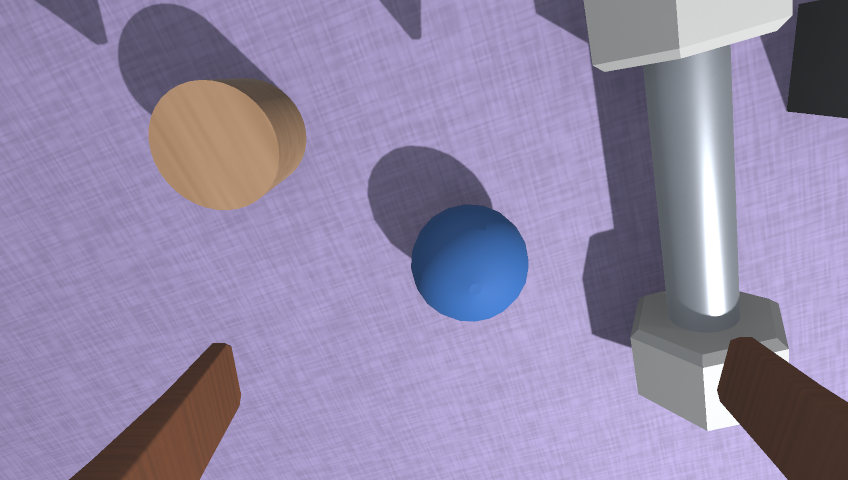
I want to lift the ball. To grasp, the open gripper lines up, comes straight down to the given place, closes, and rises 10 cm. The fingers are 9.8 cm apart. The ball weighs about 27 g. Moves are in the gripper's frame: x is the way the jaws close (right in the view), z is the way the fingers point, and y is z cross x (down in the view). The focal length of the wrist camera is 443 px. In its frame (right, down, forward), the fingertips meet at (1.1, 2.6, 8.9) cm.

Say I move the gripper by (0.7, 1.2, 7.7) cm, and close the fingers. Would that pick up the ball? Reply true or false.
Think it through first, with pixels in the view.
Open fingertips: (343, 267) and (605, 264)
Their height above the table: 2.6 cm
Way in: clear.
The fingers overlap it by 1.8 cm from their tips.
Width at the pads: 4.2 cm
Once gripped, the pads press on it about 10° from head-on.
Weight: about 27 g
Center of mass: (469, 262), 0.0 cm horizontally from the middle of where it's gripped
The pads can hold that.
Answer: true
